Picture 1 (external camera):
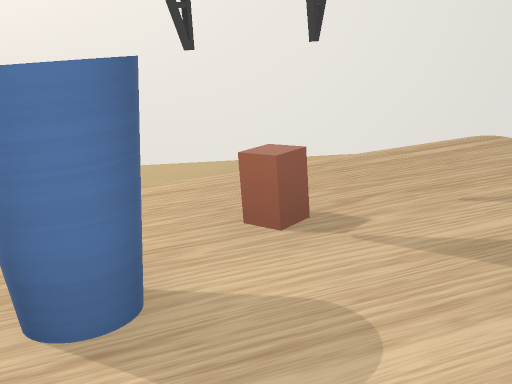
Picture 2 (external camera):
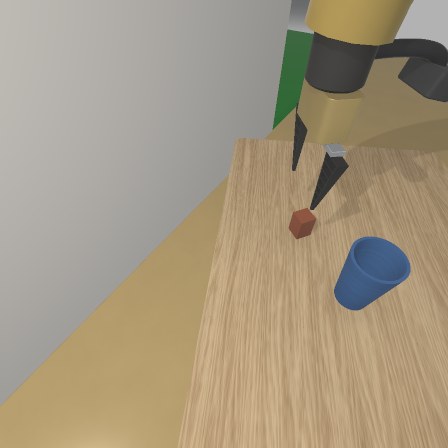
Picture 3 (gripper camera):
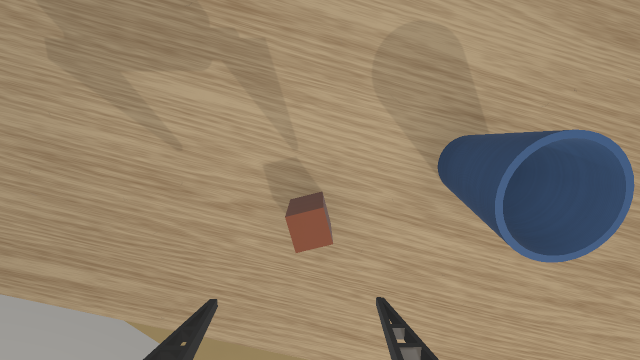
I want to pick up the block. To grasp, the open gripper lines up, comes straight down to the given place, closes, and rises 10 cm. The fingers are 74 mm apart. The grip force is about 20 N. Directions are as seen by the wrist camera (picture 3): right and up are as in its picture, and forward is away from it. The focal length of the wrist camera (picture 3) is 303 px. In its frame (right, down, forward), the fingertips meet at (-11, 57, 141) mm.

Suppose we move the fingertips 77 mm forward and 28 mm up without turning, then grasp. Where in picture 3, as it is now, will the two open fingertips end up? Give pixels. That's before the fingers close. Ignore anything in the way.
(253, 221) and (356, 220)

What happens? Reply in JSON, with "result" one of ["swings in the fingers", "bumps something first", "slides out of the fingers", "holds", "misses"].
{"result": "holds"}
